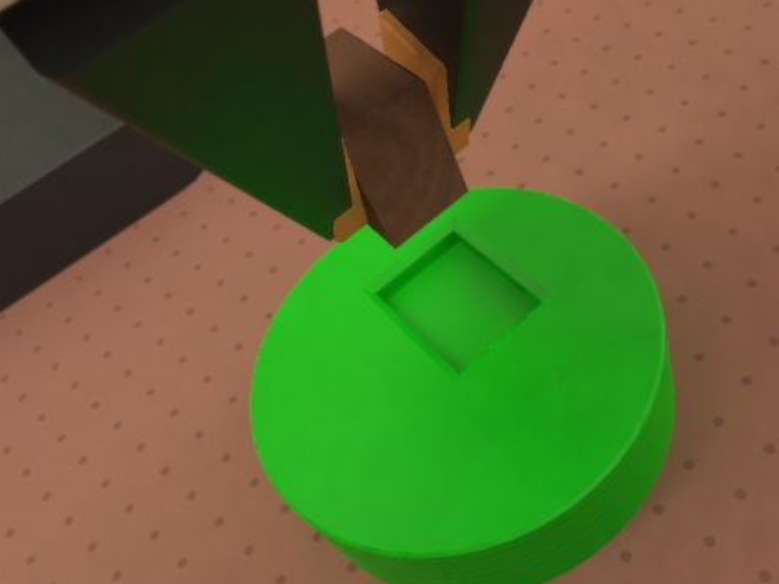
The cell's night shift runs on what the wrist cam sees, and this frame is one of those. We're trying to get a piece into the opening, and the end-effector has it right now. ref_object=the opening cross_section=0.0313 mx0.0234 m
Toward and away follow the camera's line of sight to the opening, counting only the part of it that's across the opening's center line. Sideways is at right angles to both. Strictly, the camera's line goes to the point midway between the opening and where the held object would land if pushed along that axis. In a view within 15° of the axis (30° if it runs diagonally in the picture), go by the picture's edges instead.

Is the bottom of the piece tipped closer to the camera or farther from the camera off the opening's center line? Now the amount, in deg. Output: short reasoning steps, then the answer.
If it were straight, the piece would be seen about 48° from end-on
It's seen about 48° from end-on
Its back end leans 48 - 48 = 0°
So: 0 degrees
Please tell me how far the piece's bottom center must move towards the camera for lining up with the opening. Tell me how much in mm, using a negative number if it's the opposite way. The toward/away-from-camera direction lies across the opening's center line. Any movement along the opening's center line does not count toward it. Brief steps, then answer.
Bottom at (395, 191), opening at (453, 291)
Gap along the axis ≈ 32.2 mm
Pushed straight in, it lands at (445, 292)
Its miss has a component of 2.4 px farther from the camera
Scale that way ≈ 3.54 px/mm
Offset = 2.4 / 3.54 = 0.7 mm
So: +0.7
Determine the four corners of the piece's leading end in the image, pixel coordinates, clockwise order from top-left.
(331, 188), (392, 142), (463, 195), (398, 247)
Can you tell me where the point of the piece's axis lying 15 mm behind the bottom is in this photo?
(365, 132)
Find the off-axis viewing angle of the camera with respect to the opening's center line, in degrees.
40
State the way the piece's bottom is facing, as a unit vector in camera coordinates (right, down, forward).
[0.25, 0.58, 0.78]
